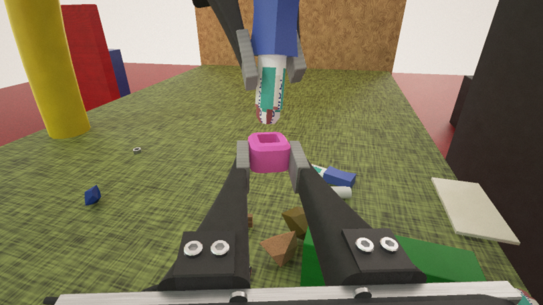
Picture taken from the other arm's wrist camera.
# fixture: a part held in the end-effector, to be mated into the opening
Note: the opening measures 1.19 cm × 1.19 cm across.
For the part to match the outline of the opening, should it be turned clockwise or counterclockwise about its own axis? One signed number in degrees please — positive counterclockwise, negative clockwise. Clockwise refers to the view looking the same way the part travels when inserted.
-26
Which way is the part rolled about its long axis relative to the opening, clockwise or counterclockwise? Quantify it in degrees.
26° counterclockwise
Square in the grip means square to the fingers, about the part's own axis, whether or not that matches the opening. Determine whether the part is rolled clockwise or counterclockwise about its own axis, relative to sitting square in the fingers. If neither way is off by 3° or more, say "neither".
Counterclockwise
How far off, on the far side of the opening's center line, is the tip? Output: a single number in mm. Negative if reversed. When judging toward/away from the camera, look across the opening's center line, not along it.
4.9
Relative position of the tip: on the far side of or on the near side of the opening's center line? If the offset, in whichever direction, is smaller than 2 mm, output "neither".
Far side
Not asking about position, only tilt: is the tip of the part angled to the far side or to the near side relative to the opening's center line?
Near side
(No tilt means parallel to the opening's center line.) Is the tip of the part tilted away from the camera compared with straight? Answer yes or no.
no
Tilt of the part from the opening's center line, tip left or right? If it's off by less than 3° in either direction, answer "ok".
ok
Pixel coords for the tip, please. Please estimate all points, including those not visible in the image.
(267, 123)
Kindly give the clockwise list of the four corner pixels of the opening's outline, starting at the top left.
(256, 134), (276, 133), (280, 142), (260, 143)
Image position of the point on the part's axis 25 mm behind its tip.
(270, 79)
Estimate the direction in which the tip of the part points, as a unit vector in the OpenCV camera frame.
[-0.06, 0.97, 0.24]
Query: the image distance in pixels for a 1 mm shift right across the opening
1.7
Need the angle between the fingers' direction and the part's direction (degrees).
30
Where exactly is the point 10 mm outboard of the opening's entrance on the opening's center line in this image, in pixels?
(269, 122)
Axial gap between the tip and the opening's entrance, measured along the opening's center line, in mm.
7.5 mm
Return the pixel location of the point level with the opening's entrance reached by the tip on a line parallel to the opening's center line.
(266, 134)
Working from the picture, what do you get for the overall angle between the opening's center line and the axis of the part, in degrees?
13
